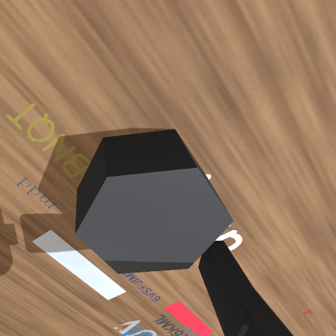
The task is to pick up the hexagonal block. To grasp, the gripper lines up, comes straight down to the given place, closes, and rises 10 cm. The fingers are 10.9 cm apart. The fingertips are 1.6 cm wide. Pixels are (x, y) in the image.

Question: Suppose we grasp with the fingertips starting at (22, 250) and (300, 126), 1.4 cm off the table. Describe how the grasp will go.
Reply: It's held firmly, and lifts cleanly.
